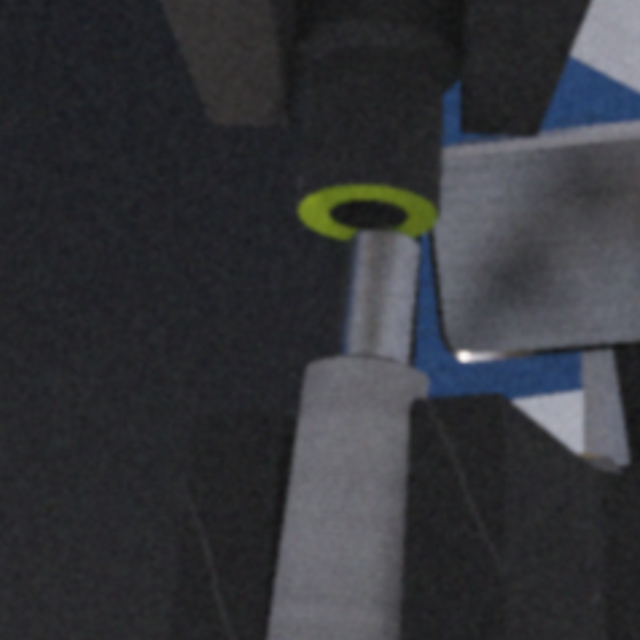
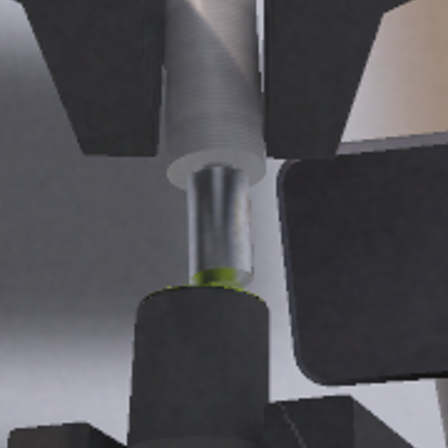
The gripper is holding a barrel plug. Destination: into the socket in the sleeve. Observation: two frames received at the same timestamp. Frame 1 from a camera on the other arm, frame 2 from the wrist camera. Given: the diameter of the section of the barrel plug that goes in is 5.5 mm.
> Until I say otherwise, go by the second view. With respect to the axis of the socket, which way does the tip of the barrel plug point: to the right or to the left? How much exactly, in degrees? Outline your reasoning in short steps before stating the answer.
Tip at (221, 288)
20 mm back along its center line: (213, 85)
If it were straight, that would be at (227, 86)
The difference has a component of 14.4 px to the left
At about 10.8 px/mm, that's 14.4 / 10.8 = 1.3 mm
Its tail end leans asin(1.3 / 20) = 4° that way, so its tip points to the right
=> 4° right
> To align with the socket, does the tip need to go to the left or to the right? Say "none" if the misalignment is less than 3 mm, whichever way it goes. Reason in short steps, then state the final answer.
Tip at (221, 288), socket at (203, 309)
Gap along the axis ≈ 1.8 mm
Pushed straight in, it lands at (221, 309)
Its miss has a component of 17.4 px to the right
Scale that way ≈ 12.01 px/mm
Offset = 17.4 / 12.01 = 1.4 mm
=> none
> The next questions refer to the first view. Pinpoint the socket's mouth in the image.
(368, 214)
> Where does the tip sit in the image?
(384, 234)
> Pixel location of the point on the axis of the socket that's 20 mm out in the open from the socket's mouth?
(352, 477)
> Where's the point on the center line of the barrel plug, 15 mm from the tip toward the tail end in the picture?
(361, 431)
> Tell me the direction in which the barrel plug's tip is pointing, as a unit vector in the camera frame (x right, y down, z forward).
[0.06, -0.87, 0.48]
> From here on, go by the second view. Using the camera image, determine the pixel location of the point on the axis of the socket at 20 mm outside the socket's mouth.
(211, 102)
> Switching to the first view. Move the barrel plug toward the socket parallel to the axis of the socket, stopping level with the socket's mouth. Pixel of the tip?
(386, 212)
